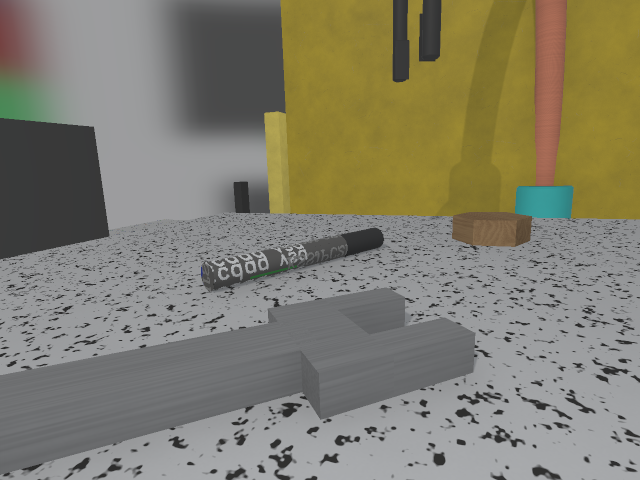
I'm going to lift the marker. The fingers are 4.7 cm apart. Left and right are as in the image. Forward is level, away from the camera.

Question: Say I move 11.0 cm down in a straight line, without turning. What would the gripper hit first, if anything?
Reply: Nothing
